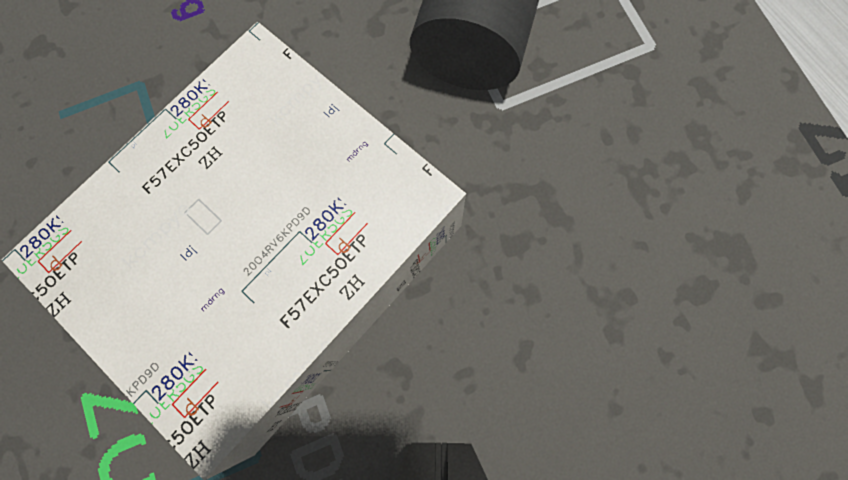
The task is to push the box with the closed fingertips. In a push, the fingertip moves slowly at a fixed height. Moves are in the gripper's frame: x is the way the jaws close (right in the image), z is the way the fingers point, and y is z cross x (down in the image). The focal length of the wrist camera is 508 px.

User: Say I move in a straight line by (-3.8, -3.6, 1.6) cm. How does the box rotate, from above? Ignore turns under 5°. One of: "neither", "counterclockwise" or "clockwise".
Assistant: neither
